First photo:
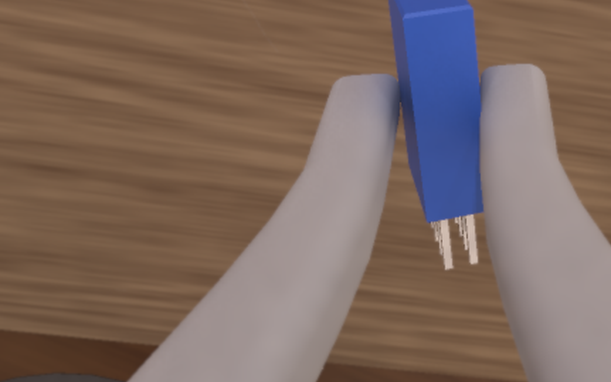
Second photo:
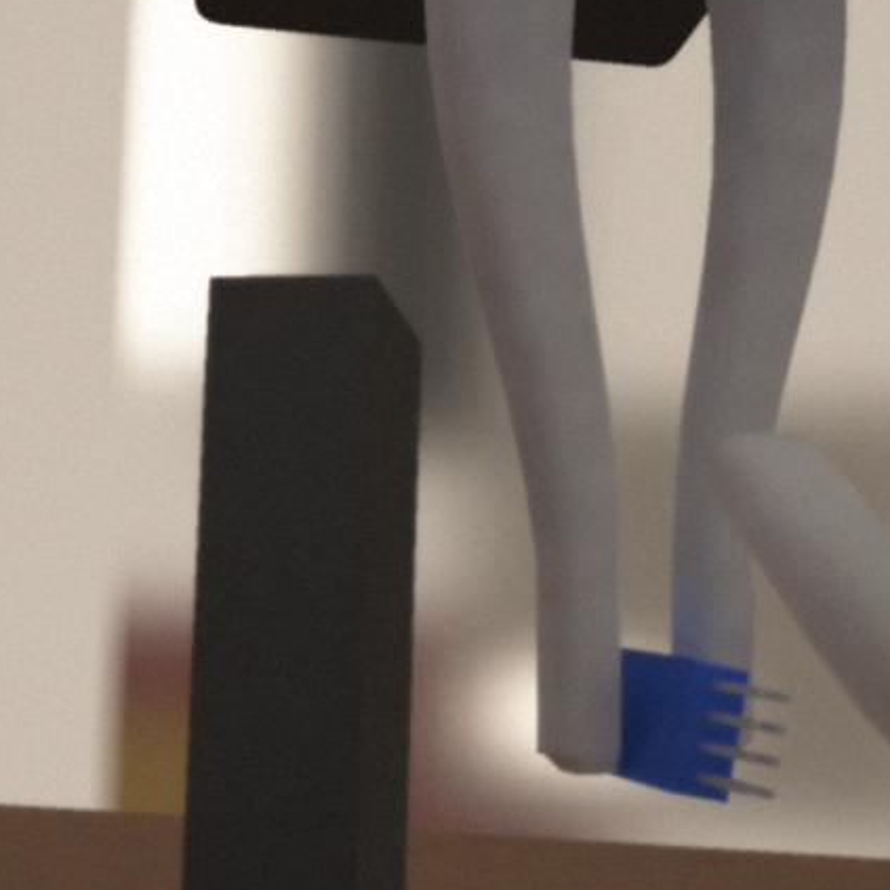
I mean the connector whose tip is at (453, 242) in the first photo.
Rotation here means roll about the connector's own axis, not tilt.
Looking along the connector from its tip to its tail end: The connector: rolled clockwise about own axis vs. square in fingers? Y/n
Yes

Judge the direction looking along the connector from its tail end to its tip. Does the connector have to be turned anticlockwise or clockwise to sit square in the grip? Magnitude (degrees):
13° clockwise

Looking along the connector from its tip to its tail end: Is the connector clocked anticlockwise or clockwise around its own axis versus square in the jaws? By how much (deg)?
13° clockwise

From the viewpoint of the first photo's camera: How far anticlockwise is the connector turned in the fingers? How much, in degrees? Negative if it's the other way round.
13
